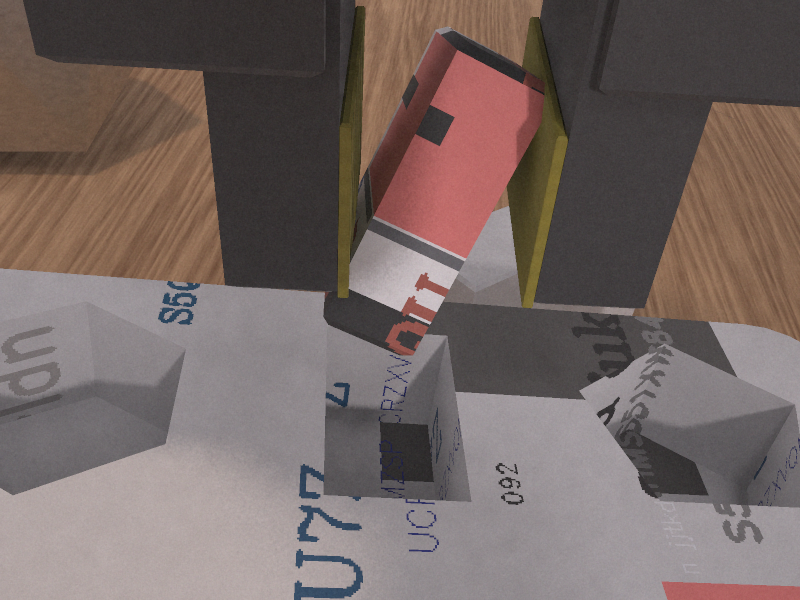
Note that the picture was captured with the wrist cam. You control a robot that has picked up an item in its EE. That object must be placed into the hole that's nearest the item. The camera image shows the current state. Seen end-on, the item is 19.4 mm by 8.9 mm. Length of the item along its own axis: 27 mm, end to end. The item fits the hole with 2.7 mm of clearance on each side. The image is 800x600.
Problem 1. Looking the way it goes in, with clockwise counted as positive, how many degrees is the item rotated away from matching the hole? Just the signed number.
+5
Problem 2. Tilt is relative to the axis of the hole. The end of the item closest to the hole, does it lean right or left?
It leans left.
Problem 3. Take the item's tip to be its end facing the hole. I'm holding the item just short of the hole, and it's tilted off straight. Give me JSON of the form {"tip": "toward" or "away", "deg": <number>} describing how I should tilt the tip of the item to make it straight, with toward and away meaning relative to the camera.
{"tip": "away", "deg": 18}
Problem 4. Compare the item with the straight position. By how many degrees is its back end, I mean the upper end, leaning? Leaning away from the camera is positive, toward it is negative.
+18°
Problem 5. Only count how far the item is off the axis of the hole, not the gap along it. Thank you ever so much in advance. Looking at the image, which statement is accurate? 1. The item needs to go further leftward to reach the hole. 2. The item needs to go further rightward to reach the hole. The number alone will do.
2
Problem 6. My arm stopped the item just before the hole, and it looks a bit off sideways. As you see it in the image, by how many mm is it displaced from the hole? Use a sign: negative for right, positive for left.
+4.7 mm
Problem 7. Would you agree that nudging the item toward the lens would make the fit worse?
No
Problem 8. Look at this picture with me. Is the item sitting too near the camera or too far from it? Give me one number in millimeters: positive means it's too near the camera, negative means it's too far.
-1.8 mm
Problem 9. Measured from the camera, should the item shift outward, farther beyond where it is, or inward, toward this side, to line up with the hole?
Inward
